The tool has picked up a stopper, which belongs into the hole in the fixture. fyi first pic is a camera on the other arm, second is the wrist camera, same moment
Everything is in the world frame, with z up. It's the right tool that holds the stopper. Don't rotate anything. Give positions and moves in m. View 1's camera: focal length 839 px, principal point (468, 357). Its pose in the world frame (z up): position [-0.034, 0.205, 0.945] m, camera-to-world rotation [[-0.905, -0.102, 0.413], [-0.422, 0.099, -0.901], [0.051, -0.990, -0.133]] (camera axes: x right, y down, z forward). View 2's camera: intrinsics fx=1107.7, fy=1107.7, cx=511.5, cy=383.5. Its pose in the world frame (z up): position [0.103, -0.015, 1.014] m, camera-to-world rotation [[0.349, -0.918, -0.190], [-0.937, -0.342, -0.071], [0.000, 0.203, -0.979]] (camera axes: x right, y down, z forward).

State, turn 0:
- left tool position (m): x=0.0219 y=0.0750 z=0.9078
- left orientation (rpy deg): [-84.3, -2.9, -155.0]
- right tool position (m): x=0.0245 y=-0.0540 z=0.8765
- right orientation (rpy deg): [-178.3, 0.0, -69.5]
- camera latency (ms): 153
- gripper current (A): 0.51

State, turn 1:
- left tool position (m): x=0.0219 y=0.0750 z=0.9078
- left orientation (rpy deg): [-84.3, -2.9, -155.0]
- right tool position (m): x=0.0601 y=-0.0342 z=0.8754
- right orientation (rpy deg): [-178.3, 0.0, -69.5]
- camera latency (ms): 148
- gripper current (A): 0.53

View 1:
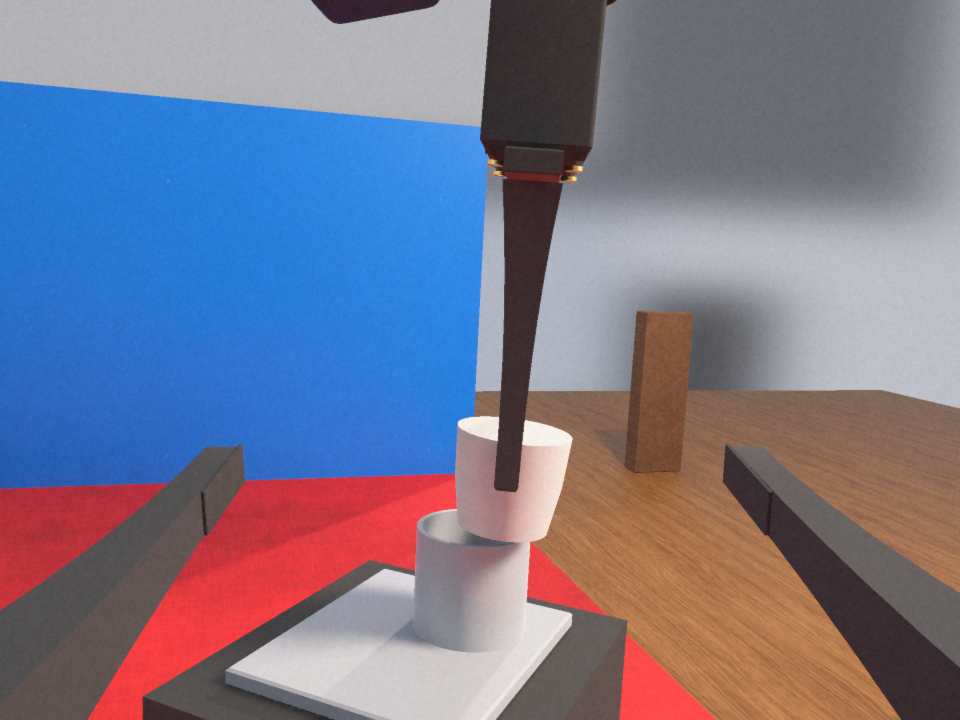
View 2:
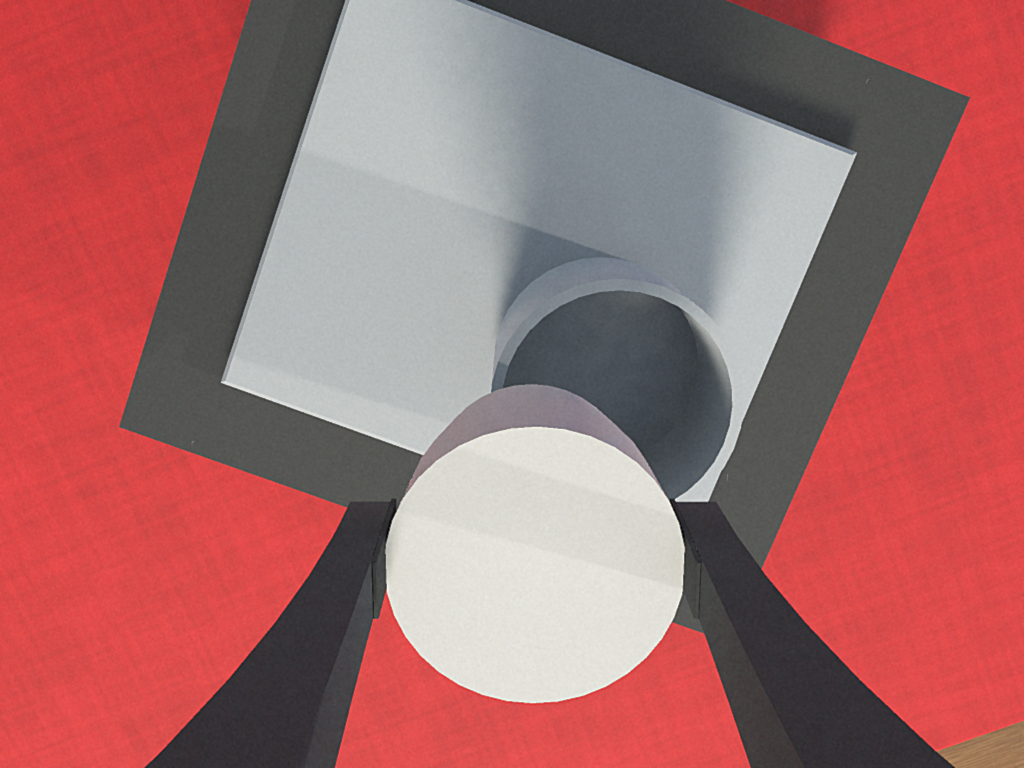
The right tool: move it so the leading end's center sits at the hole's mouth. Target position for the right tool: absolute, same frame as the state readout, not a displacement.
x=0.0736 y=-0.0430 z=0.8698
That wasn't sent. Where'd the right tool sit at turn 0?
x=0.0245 y=-0.0540 z=0.8765
